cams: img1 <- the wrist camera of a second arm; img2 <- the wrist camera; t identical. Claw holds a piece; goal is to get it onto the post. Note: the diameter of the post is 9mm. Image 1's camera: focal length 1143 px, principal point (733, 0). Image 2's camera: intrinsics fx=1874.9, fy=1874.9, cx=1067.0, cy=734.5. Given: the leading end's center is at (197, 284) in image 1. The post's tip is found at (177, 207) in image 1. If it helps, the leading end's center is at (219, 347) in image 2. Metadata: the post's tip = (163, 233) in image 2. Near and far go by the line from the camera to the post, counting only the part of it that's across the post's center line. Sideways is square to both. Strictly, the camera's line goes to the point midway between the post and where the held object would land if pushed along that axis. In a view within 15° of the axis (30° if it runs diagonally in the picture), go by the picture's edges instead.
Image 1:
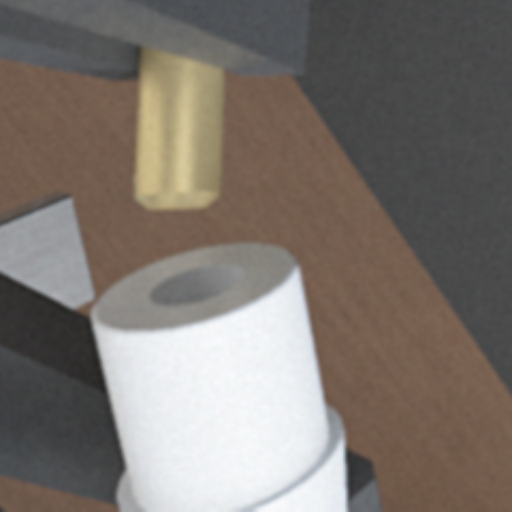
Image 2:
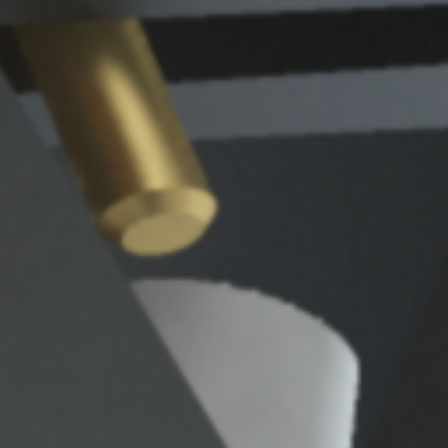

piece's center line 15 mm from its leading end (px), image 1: (222, 403)
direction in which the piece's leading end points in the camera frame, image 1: [-0.08, -0.97, -0.24]
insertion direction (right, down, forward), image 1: [-0.07, -0.97, 0.22]
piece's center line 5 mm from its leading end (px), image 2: (212, 403)
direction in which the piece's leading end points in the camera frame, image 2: [-0.02, -0.95, 0.31]
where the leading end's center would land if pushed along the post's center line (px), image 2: (179, 251)
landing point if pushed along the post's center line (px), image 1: (200, 204)
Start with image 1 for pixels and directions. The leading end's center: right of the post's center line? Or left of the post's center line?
right
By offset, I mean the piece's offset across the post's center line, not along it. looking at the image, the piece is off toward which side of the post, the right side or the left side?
the right side
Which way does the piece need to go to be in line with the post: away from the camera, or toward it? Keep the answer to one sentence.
It needs to go away from the camera.
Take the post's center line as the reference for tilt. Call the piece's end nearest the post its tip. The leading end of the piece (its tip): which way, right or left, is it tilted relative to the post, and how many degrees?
Left, 11.8°
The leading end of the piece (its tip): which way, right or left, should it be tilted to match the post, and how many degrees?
Right, 11.8°
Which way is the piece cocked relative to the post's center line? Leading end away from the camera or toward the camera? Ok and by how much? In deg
23.4° toward
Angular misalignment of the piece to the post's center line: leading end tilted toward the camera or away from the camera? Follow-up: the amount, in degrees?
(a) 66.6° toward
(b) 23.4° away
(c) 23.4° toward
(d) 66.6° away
c
